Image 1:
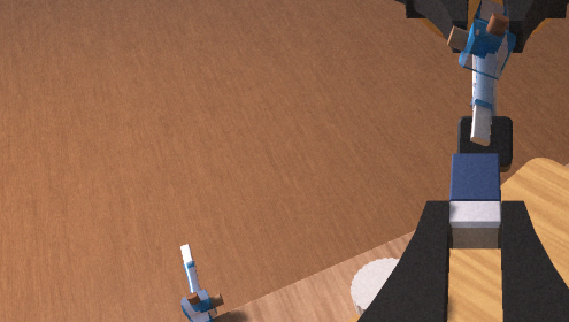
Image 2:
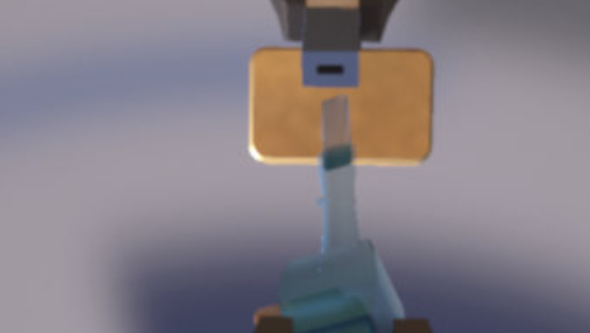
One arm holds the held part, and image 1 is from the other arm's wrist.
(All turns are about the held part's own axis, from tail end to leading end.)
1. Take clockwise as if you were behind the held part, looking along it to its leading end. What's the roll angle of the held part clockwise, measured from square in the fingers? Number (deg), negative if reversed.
-21
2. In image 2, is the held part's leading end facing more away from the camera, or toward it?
Away
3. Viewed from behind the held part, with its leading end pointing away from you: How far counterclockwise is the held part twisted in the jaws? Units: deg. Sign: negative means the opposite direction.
21
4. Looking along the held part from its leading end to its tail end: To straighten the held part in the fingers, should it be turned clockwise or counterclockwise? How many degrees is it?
21° counterclockwise
